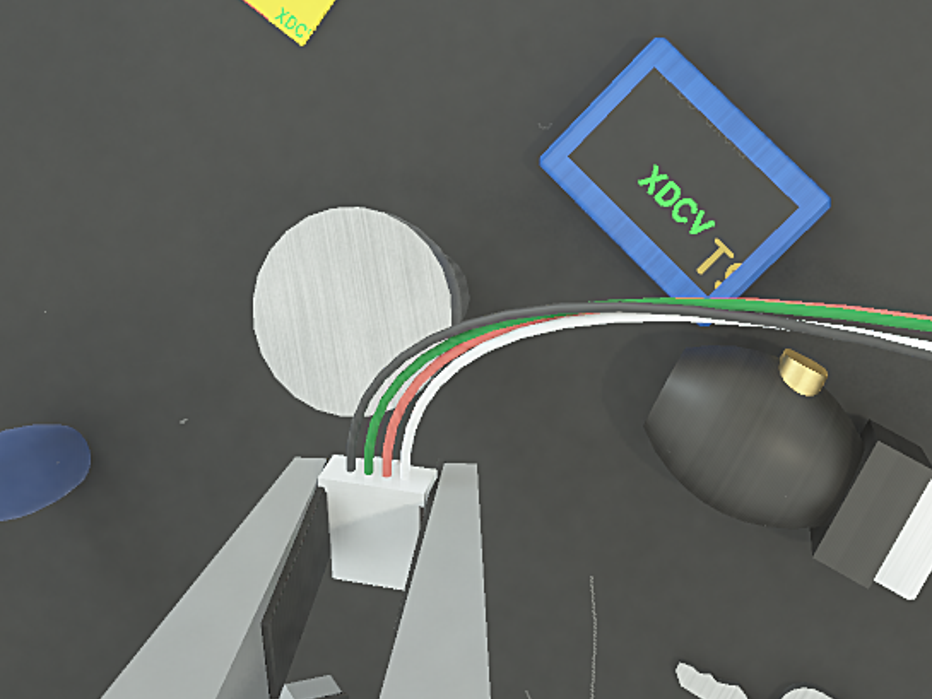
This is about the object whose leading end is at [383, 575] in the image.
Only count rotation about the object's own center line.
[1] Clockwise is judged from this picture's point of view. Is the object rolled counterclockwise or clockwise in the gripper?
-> clockwise

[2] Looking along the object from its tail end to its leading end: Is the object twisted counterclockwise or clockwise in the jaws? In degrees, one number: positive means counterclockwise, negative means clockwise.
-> -9

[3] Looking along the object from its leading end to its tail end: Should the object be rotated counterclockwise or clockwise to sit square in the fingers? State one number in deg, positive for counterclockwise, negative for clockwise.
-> -9

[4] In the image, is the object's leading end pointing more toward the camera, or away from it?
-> away
